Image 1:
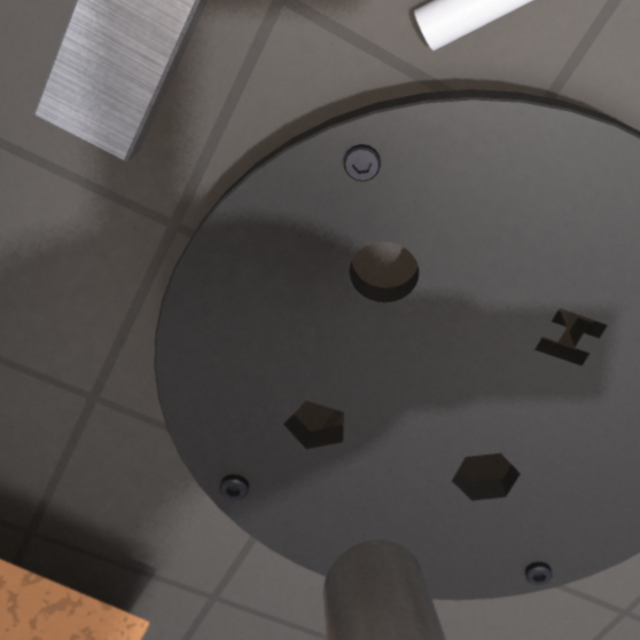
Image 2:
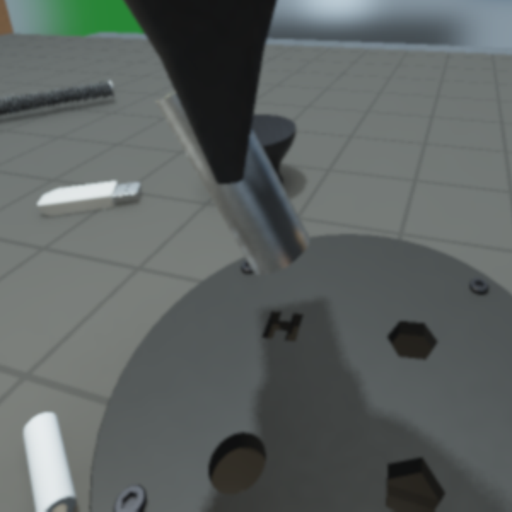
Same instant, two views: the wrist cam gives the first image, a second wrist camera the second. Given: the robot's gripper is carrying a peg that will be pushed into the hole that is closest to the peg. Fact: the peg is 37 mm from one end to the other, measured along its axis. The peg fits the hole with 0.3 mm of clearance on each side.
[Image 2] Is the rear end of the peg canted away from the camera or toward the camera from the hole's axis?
Away
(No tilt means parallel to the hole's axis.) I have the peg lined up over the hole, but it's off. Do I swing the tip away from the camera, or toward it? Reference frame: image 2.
Away from the camera.
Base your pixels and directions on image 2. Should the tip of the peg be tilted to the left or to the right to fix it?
The tip should be tilted to the left.
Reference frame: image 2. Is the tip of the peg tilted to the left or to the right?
The tip is tilted to the right.
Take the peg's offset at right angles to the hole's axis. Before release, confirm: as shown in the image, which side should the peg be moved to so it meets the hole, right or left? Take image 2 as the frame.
Left
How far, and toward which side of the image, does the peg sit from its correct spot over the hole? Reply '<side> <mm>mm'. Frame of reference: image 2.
right 13.7mm
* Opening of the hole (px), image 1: [384, 272]
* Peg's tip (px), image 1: [373, 588]
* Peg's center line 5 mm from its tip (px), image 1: [379, 614]
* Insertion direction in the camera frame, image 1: [0.00, -0.43, 0.90]
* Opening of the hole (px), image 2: [237, 461]
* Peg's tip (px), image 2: [281, 252]
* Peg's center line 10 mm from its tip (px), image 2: [258, 210]
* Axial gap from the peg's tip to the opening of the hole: 54.8 mm
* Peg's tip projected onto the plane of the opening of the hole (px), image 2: [296, 443]
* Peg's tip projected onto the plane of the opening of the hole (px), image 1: [388, 333]
